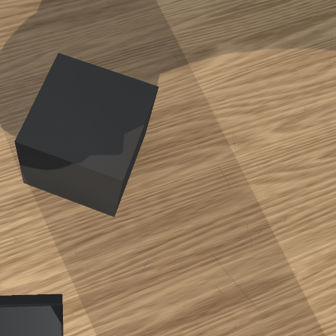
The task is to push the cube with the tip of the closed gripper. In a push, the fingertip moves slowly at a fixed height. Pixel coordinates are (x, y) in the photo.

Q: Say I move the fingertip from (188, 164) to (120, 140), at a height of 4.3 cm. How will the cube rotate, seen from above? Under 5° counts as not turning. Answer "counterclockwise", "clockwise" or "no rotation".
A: no rotation
